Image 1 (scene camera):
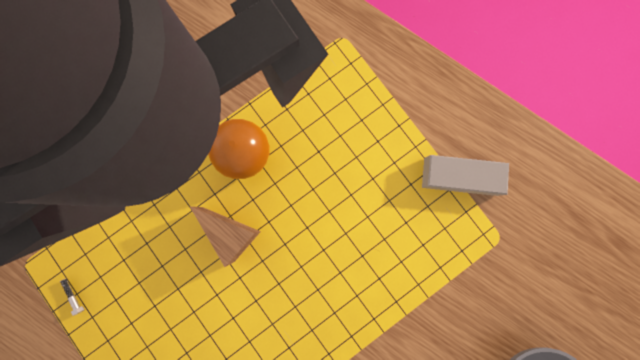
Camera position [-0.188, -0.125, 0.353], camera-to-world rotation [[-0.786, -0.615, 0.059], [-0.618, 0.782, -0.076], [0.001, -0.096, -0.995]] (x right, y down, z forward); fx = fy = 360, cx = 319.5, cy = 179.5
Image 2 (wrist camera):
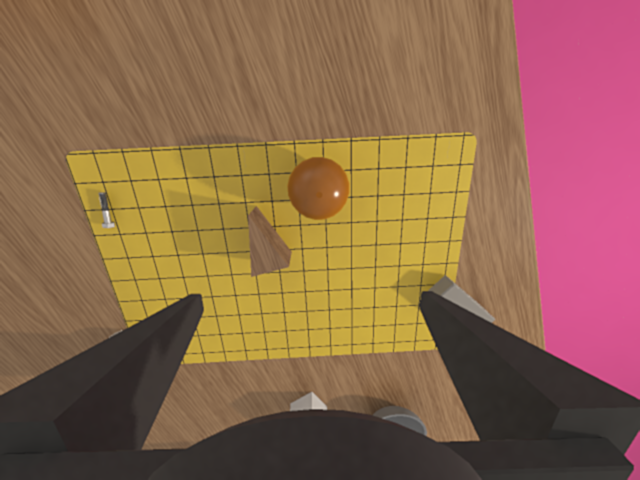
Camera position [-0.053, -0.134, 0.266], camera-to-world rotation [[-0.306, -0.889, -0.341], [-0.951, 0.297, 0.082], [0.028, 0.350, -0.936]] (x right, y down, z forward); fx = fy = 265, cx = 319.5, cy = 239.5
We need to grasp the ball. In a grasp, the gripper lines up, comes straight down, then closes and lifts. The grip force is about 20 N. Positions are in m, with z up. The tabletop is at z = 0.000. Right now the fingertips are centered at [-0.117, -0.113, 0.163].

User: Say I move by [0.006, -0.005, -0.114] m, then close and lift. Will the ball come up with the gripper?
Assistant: No.

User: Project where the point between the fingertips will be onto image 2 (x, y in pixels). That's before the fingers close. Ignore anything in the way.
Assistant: [315, 216]

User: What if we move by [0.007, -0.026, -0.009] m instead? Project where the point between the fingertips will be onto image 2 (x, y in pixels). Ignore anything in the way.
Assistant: [359, 261]

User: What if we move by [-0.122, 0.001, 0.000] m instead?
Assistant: [374, 463]

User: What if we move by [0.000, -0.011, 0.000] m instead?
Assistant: [336, 293]

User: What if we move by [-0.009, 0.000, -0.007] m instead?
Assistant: [318, 306]

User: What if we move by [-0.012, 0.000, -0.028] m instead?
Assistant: [319, 290]

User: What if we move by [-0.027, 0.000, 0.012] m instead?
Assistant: [332, 366]

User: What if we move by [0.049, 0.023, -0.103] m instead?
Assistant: [262, 180]

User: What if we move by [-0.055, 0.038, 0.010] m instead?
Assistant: [276, 422]
